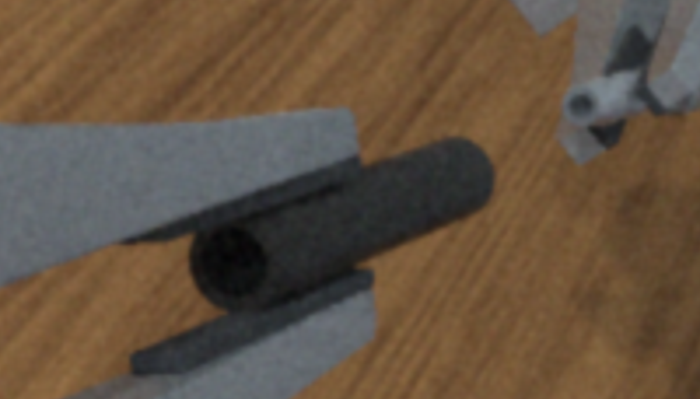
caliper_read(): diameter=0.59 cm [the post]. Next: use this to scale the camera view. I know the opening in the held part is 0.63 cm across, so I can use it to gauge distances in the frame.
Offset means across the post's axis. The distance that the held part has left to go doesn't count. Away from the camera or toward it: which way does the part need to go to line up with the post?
toward
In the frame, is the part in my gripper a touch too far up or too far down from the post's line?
down
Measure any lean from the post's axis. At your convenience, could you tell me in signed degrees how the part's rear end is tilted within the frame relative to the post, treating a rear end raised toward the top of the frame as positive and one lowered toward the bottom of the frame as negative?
-2°
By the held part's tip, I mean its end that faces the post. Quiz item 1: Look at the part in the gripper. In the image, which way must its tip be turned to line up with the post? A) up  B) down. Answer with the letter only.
B
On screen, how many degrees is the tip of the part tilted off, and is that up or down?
2°, up
